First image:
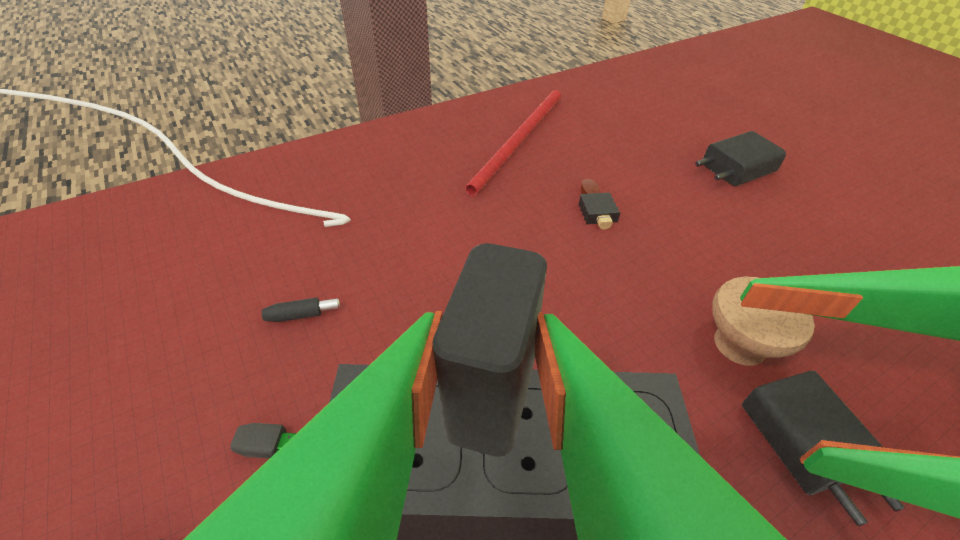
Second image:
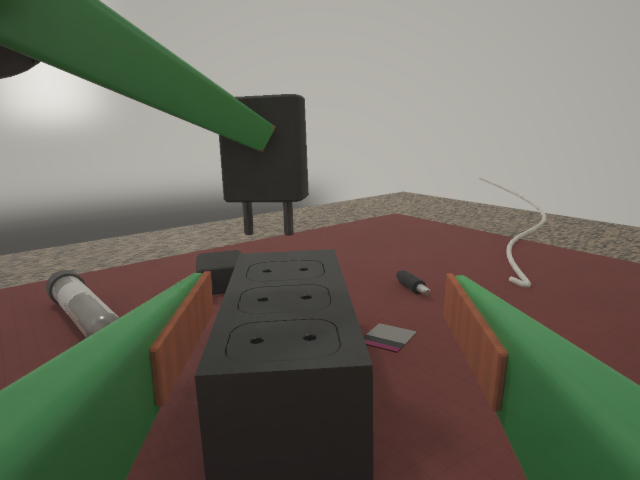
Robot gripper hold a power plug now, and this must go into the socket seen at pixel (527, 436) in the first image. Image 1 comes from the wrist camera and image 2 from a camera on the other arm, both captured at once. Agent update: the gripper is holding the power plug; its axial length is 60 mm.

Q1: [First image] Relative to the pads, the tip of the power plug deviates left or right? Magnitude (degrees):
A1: 0°
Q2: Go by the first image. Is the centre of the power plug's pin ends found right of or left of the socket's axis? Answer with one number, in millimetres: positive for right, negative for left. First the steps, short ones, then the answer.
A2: Tip at (491, 419), socket at (527, 436)
Gap along the axis ≈ 25.6 mm
Pushed straight in, it lands at (488, 452)
Its miss has a component of 35.8 px left
Scale that way ≈ 2.79 px/mm
Offset = 35.8 / 2.79 = 12.8 mm
Answer: -12.8
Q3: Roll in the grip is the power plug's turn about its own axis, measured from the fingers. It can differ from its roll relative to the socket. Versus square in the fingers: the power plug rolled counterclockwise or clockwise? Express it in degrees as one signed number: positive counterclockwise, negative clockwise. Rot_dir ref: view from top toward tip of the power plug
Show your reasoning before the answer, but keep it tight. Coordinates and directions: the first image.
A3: Across its tip, its midline runs from (485, 417) to (497, 421)
Square in the fingers, that would run from (484, 419) to (498, 419)
So it's rolled about 15° clockwise
Answer: -15
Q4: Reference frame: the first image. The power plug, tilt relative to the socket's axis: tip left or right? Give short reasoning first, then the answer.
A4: Tip at (491, 419)
50 mm back along its center line: (493, 325)
If it were straight, that would be at (499, 325)
The difference has a component of 6.2 px left
At about 4.11 px/mm, that's 6.2 / 4.11 = 1.5 mm
Its top leans asin(1.5 / 50) = 2° that way, so its tip points right
Answer: right
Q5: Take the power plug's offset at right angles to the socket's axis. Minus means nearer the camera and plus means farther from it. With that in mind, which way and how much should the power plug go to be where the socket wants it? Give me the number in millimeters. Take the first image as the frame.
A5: +8.3 mm
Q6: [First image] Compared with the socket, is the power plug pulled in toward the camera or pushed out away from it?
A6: Pulled in
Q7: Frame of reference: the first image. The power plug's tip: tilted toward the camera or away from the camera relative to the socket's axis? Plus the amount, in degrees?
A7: 0°
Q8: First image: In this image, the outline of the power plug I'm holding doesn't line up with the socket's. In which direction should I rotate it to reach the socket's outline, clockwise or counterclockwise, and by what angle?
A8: Counterclockwise, 15°.
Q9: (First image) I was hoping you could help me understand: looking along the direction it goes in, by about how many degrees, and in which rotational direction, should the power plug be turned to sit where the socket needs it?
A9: 15° counterclockwise
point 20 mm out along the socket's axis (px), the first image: (532, 411)
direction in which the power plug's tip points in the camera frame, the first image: [0.01, 0.68, 0.73]
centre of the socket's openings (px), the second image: (284, 298)
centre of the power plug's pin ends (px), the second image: (269, 234)
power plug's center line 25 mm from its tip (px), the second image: (265, 179)
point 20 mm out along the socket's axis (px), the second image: (282, 254)
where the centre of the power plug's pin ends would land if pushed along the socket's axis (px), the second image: (272, 287)
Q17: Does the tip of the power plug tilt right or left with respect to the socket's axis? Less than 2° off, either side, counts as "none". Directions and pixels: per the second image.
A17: none
